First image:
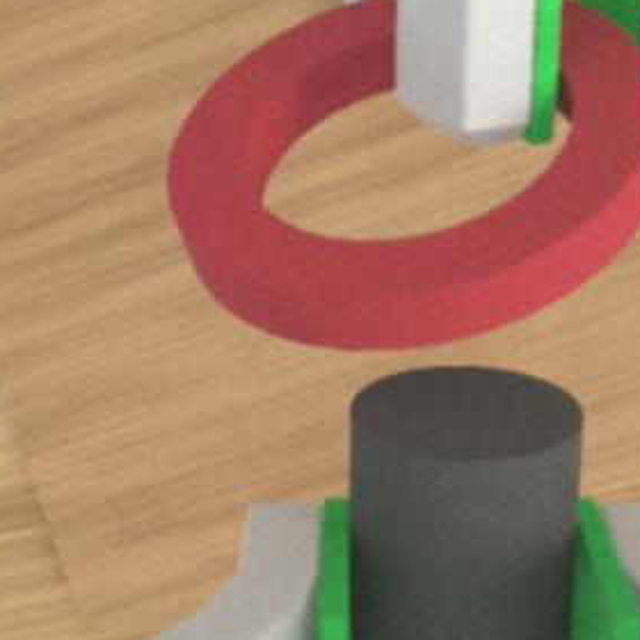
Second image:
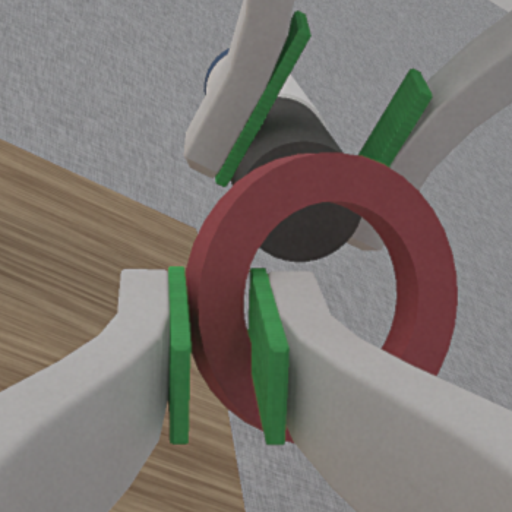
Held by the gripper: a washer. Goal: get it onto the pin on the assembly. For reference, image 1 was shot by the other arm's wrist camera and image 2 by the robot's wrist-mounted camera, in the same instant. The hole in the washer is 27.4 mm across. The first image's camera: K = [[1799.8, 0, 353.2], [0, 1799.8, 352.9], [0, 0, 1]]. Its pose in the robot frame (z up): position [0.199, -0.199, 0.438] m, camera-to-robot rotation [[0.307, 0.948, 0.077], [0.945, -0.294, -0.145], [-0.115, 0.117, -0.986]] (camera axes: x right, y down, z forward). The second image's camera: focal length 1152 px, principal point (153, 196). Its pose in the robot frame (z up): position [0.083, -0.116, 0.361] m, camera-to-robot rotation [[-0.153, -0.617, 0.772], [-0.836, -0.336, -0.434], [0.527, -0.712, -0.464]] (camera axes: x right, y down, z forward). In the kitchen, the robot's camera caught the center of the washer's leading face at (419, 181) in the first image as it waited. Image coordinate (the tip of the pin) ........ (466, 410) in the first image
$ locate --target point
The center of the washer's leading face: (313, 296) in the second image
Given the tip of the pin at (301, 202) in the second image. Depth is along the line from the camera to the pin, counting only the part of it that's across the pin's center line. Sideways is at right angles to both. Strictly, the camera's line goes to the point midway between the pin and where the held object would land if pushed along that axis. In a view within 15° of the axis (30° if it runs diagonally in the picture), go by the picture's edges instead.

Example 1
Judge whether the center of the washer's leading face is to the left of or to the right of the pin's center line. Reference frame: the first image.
left
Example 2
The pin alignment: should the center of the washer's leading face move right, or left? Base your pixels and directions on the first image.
right
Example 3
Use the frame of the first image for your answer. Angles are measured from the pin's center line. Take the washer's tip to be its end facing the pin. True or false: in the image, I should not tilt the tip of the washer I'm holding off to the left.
False
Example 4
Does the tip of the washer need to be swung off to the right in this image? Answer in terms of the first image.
No.
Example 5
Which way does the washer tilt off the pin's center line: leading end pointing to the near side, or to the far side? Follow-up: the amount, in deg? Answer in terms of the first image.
23° to the far side
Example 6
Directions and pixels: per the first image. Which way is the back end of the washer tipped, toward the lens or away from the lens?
Toward the lens
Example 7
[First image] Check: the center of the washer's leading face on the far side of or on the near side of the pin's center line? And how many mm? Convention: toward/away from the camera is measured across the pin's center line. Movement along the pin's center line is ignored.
8 mm to the far side
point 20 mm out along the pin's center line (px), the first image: (474, 179)
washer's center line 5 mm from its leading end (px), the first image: (408, 134)
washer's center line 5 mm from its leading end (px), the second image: (331, 299)
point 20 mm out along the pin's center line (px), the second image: (319, 240)
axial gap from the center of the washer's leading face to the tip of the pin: 17 mm
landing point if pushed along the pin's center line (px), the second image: (299, 258)
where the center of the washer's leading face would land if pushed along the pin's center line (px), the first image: (415, 371)
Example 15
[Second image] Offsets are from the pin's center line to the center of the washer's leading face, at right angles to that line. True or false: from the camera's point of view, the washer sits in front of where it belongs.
False
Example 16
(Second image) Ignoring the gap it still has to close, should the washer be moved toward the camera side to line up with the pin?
Yes
